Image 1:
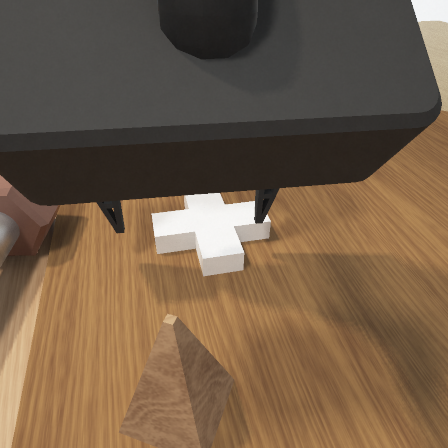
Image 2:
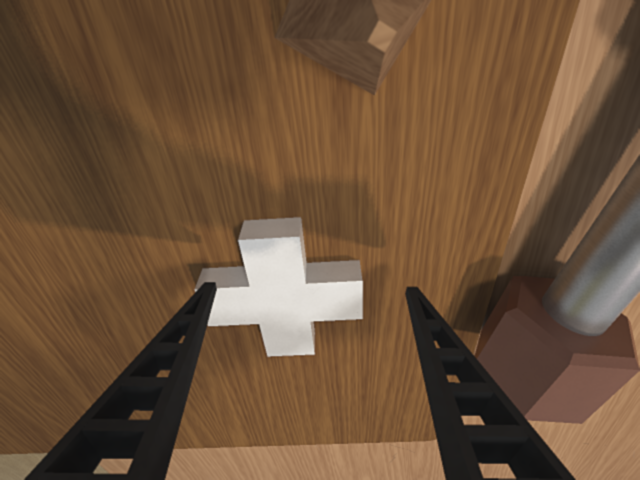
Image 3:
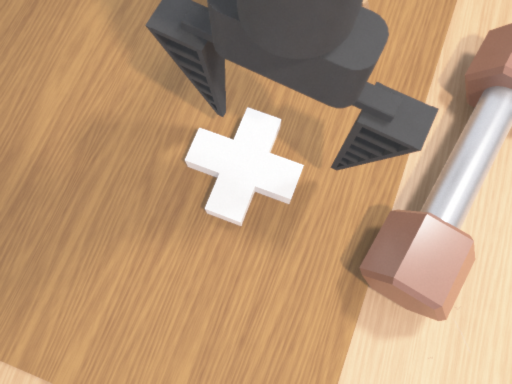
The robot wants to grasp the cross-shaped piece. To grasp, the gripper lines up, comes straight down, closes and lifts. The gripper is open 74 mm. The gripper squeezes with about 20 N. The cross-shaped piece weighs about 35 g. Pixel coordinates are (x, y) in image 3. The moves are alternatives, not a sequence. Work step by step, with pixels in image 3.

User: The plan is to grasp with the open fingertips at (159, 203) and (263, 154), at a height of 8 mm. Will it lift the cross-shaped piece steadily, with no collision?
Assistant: Way in: a finger hits the cross-shaped piece at (263, 151).
Answer: No.

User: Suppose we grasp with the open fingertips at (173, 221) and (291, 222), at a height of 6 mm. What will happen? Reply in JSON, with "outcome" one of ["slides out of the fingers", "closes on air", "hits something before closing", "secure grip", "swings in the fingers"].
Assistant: Way in: clear.
The fingers overlap it by 8 mm from their tips.
They meet a corner or a slope.
That's too steep for friction to hold.
Answer: {"outcome": "slides out of the fingers"}

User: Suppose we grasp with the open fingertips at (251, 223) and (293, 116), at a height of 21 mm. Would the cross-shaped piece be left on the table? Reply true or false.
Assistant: Way in: clear.
Between the pads: nothing. They close 8 mm short of it.
Answer: true

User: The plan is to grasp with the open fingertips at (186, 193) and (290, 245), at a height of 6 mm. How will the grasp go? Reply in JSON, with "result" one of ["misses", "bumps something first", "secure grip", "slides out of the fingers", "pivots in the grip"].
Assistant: Way in: clear.
The fingers overlap it by 7 mm from their tips.
Width at the pads: 24 mm
Once gripped, the pads press on it about 5° from head-on.
Weight: about 35 g
Center of mass: (244, 166), 33 mm horizontally from the middle of where it's gripped
The pads can hold that.
Answer: {"result": "secure grip"}

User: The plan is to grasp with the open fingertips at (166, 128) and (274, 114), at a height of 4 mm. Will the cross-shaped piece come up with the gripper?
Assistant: Way in: clear.
The fingers overlap it by 10 mm from their tips.
They only catch its edge, so the first finger pushes it aside.
Answer: No
